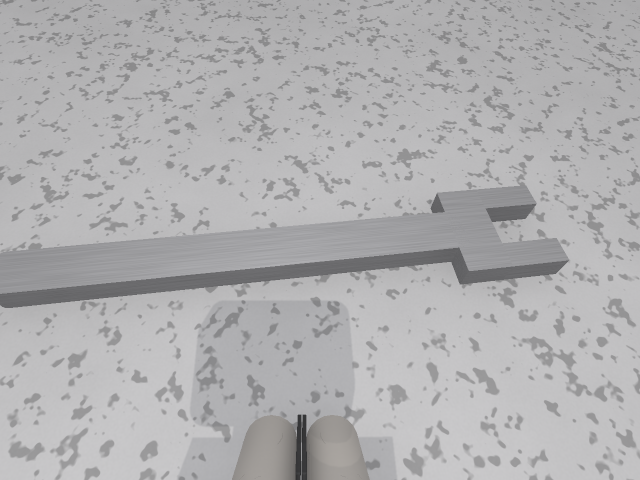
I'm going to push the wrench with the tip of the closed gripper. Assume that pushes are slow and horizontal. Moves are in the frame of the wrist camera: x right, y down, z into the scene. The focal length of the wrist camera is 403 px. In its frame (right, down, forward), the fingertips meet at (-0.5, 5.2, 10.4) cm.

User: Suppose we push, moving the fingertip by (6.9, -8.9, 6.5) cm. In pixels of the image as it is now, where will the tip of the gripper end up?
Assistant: (472, 152)

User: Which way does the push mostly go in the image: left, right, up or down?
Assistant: up

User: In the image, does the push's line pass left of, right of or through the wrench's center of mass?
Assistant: Right of it

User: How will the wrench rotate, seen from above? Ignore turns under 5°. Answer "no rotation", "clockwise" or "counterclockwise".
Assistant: counterclockwise
